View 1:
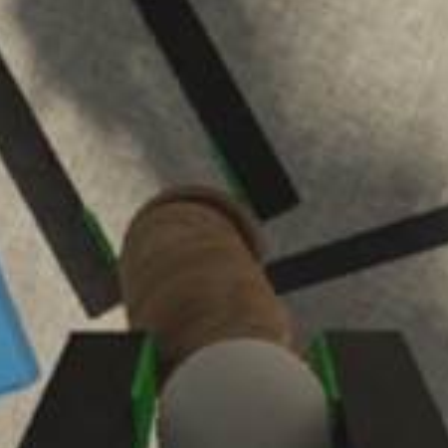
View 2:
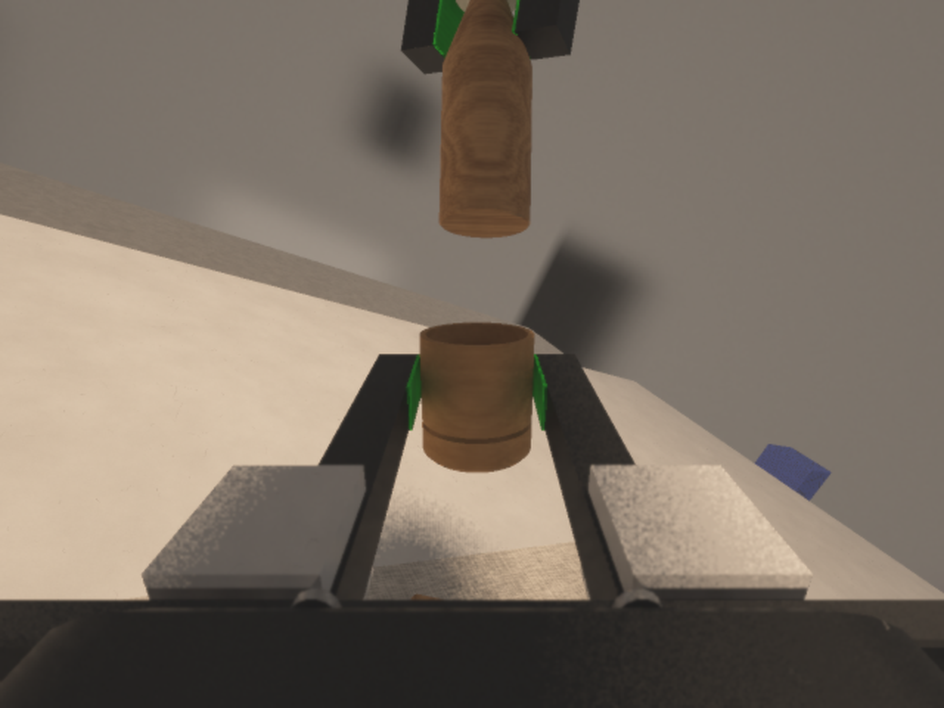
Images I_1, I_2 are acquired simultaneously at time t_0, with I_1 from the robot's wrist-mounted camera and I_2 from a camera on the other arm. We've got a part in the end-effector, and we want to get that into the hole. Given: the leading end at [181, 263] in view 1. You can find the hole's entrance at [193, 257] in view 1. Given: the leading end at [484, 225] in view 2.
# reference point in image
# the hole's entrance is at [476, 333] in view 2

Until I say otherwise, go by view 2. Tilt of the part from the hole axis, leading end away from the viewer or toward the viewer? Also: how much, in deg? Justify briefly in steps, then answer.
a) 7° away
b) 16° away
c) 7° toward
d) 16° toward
If it were straight, the part would be seen about 91° from end-on
It's seen about 107° from end-on
Its rear end leans 107 - 91 = 16° away from the viewer, so its leading end points toward the viewer
Answer: d
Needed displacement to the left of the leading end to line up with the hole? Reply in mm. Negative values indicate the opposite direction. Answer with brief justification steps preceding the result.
Leading end at [484, 225], hole at [476, 333]
Gap along the axis ≈ 30.5 mm
Pushed straight in, it lands at [484, 333]
Its miss has a component of 7.2 px to the right
Scale that way ≈ 3.41 px/mm
Offset = 7.2 / 3.41 = 2.1 mm
Answer: 2.1
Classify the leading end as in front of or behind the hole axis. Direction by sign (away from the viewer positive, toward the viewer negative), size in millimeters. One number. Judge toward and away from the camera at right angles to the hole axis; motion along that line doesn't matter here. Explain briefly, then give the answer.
Leading end at [484, 225], hole at [476, 333]
Gap along the axis ≈ 30.5 mm
Pushed straight in, it lands at [484, 333]
Its miss has a component of 0.7 px toward the viewer
Scale that way ≈ 0.73 px/mm
Offset = 0.7 / 0.73 = 1.0 mm
Answer: -1.0
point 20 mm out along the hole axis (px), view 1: [192, 260]
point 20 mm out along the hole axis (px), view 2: [476, 264]
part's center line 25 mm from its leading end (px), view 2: [486, 136]
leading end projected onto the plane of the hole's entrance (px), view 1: [183, 258]
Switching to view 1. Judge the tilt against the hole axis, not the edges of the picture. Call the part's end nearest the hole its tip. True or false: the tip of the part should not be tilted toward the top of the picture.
True
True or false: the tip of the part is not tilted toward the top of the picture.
False
